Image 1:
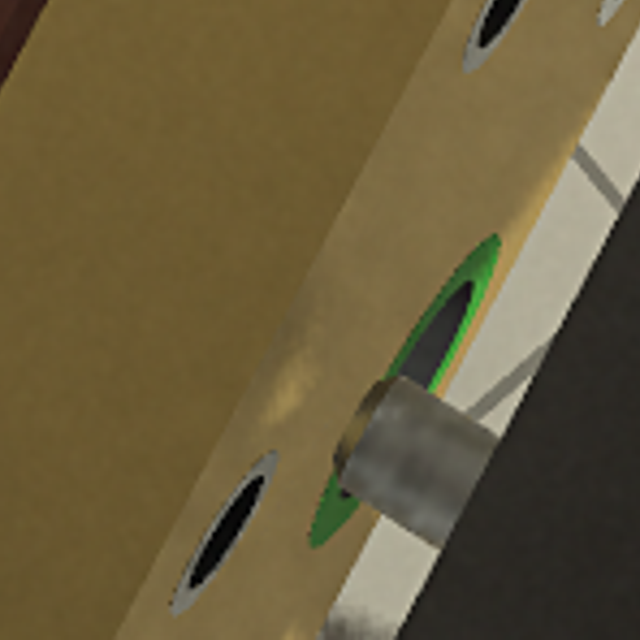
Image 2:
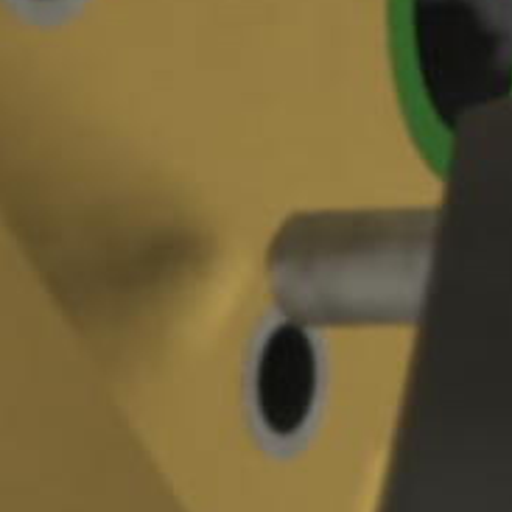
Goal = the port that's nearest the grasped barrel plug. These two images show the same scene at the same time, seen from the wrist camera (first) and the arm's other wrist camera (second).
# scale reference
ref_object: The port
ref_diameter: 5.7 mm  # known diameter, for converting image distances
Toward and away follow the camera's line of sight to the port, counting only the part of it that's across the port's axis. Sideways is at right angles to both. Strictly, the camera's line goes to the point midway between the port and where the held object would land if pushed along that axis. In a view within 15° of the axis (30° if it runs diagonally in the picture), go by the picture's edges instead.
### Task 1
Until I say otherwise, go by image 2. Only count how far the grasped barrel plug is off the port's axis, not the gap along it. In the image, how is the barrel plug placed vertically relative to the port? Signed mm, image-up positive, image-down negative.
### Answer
+5.3 mm

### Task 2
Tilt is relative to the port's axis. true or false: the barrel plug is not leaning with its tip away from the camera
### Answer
true

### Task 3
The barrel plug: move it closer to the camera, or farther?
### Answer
Farther

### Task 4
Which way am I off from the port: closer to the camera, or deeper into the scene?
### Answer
Closer to the camera.

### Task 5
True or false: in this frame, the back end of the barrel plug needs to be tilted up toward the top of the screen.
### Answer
False

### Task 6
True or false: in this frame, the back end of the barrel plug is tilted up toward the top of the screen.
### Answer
True

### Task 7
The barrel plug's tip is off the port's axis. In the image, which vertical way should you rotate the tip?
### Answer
Up
